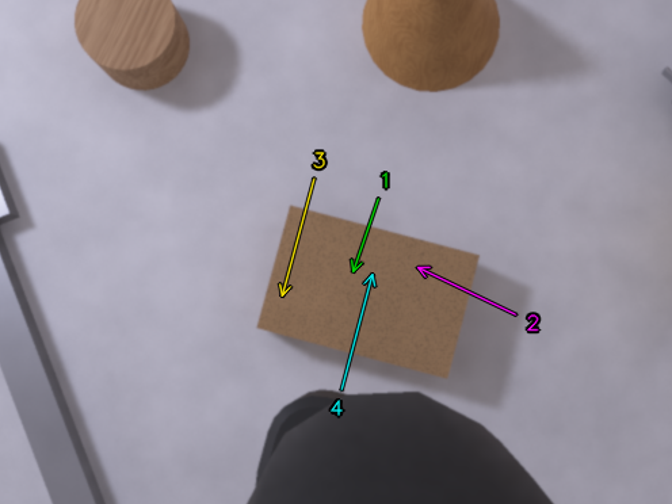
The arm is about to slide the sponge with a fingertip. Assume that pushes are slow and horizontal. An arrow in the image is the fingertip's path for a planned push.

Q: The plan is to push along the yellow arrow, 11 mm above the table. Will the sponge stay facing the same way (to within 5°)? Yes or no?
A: No
